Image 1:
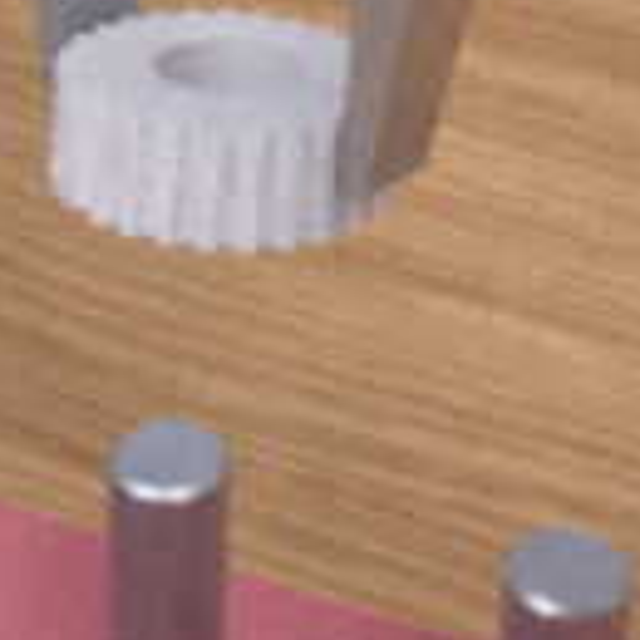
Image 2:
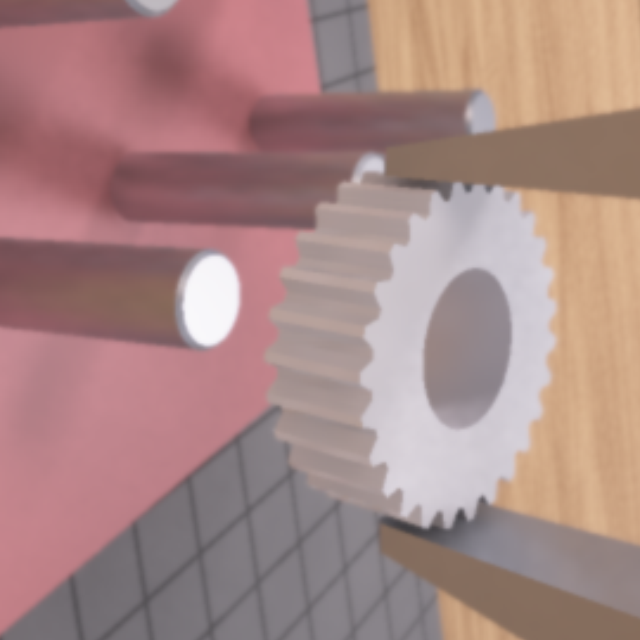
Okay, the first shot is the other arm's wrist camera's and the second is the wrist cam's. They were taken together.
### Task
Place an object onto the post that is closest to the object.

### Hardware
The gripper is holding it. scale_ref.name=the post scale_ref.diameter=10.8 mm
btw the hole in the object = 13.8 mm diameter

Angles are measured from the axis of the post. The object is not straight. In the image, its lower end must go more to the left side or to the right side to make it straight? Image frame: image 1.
right
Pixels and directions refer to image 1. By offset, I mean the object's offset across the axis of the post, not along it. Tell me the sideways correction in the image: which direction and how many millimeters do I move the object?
Left, 4.1 mm
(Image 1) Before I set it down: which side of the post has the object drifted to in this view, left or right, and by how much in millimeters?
Right, 4.1 millimeters
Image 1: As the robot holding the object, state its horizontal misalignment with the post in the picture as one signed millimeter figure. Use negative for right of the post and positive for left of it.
-4.1 mm
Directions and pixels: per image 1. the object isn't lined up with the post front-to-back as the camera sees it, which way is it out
back, away from the camera
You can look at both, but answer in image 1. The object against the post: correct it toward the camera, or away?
toward the camera
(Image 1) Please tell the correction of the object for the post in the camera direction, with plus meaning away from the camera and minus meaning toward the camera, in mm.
-5.3 mm
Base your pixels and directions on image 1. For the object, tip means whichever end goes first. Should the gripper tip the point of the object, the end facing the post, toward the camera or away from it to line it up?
Away from it
